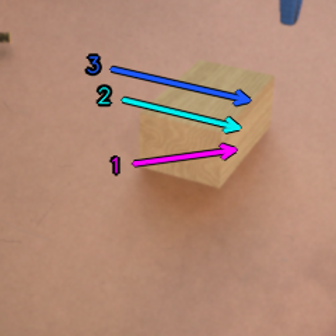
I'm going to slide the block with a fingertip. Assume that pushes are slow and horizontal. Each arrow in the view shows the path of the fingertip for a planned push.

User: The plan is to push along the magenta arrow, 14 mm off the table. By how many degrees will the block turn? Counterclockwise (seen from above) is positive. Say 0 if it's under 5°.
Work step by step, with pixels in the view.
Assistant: The push goes from (134, 163) to (233, 150).
In the view, it goes mostly right.
The center of mass is at (208, 119).
The push's line passes below the center of mass.
Pushing right, below the center of mass, turns it counterclockwise.
Answer: 28
